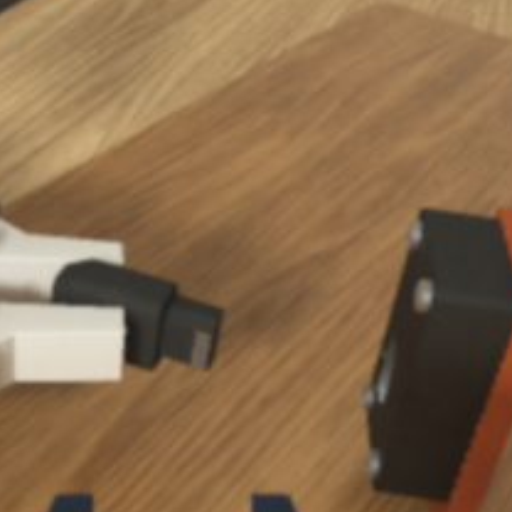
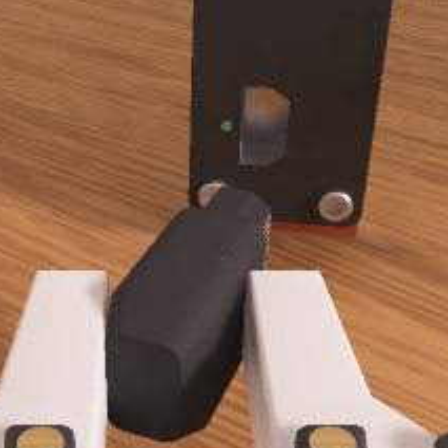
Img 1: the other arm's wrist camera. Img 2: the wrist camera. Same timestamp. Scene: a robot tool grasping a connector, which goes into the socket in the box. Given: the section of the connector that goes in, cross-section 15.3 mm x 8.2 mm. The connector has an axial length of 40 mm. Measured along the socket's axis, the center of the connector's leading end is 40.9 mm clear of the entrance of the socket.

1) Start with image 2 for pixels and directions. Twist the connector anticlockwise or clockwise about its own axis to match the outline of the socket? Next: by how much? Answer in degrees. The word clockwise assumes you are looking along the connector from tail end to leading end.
0 degrees

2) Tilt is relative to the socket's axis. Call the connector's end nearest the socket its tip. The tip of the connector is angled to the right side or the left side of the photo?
It is angled to the right side.
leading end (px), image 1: [214, 343]
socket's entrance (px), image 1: [386, 373]
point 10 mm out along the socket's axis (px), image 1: [344, 366]
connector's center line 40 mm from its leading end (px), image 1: [60, 295]
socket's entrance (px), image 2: [264, 128]
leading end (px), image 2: [244, 234]
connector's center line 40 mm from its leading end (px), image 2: [142, 388]
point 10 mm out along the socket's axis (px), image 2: [261, 150]
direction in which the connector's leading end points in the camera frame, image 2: [0.38, -0.51, 0.77]
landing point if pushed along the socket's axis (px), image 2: [260, 125]
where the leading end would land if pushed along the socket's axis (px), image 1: [386, 369]
